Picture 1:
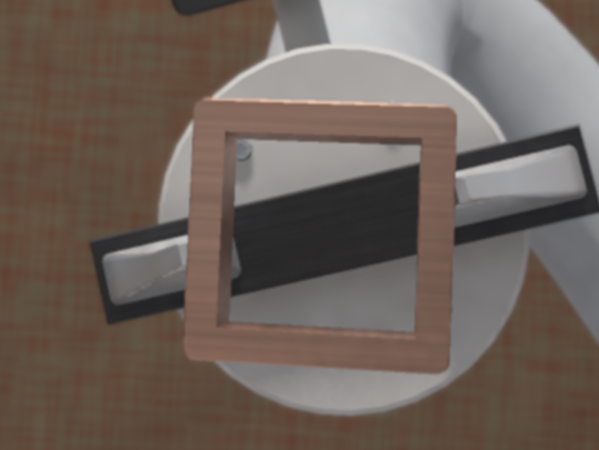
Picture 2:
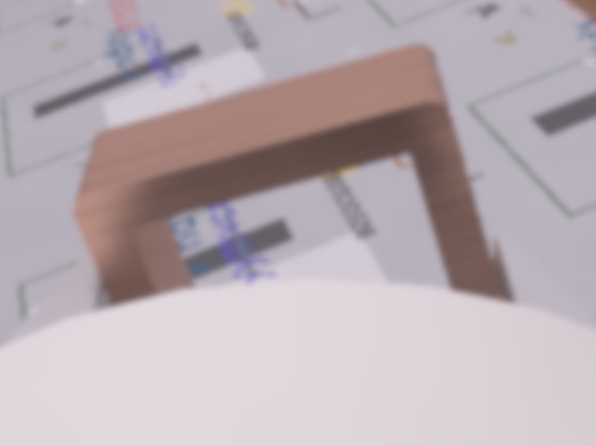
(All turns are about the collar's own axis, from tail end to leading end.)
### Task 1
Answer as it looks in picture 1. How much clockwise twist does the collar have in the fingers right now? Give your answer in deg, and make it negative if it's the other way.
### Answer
15.7

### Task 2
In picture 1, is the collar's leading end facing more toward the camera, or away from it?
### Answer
Toward

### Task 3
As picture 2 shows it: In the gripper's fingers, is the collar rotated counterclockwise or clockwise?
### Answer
Counterclockwise

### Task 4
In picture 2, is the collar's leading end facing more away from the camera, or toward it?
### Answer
Away

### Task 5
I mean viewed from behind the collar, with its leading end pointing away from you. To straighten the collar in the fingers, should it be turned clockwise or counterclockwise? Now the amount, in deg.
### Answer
15.7° clockwise
